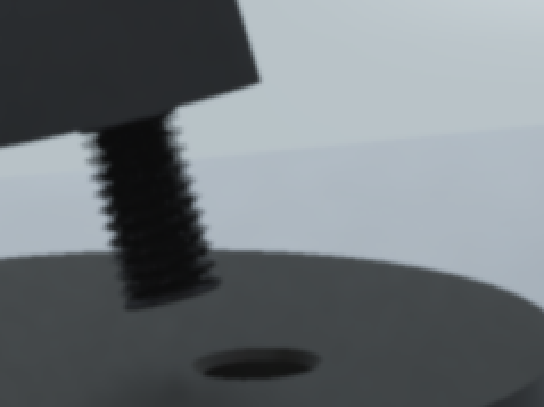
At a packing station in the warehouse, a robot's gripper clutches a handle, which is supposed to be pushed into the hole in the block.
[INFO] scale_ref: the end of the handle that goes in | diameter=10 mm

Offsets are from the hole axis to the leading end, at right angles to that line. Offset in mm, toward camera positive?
-3 mm
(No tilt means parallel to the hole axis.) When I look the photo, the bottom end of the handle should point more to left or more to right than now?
left
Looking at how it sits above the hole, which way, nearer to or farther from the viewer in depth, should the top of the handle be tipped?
Toward the viewer
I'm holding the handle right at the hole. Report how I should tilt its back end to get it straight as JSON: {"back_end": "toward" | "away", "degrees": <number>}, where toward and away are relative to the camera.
{"back_end": "toward", "degrees": 6}
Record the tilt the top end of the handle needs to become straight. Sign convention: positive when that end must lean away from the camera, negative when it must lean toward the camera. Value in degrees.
-6°
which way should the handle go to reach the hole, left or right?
right
